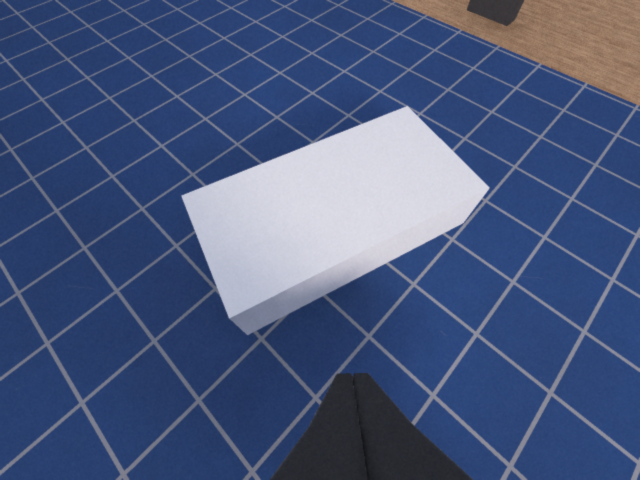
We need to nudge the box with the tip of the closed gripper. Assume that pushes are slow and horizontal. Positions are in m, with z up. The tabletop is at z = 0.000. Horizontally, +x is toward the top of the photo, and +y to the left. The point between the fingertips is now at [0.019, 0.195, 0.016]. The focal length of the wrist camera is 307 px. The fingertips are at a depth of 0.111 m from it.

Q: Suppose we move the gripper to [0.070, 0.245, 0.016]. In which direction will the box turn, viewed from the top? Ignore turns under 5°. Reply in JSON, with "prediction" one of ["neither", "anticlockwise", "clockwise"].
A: {"prediction": "clockwise"}

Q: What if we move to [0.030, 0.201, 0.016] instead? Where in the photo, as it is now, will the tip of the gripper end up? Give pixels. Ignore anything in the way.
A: [335, 353]

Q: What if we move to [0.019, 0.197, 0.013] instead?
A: [345, 388]

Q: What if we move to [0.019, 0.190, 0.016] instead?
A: [366, 388]

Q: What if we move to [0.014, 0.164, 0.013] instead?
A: [439, 402]
